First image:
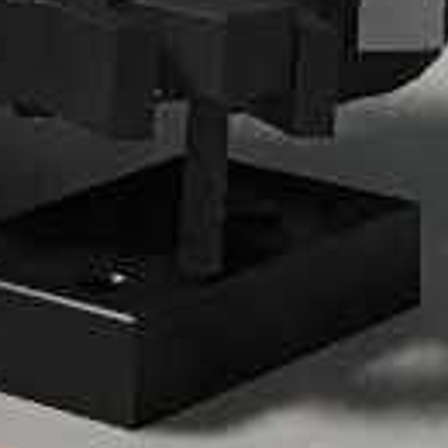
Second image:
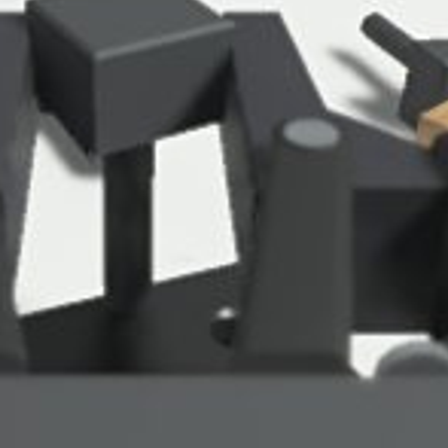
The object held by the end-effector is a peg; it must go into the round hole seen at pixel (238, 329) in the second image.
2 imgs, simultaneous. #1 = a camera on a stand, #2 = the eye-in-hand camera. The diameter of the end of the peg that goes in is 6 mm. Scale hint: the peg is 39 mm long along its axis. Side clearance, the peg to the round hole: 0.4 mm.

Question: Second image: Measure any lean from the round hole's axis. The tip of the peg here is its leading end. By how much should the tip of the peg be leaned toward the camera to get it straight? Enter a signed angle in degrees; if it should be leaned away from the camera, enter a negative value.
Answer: 3°
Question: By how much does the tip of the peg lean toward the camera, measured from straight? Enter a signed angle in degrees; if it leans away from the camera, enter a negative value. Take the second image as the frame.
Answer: -3°
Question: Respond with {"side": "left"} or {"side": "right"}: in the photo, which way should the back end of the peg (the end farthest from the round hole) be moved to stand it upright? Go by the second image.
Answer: {"side": "right"}
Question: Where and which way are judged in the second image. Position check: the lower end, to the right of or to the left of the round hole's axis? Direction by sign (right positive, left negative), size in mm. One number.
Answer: -13.4
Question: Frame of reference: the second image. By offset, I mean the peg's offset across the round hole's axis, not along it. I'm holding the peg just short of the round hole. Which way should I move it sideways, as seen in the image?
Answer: Right.
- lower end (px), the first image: (198, 275)
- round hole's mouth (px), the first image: (103, 282)
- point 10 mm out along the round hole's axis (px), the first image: (102, 214)
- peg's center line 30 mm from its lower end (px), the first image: (211, 63)
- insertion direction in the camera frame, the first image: [0.02, 0.98, 0.20]
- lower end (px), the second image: (128, 304)
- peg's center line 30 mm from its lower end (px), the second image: (128, 81)
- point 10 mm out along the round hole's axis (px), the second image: (250, 257)
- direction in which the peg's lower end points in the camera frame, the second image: [0.00, 0.90, 0.44]
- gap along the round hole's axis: 0.4 mm
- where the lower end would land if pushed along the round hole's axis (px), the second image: (127, 307)
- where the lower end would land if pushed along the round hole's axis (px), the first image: (198, 277)
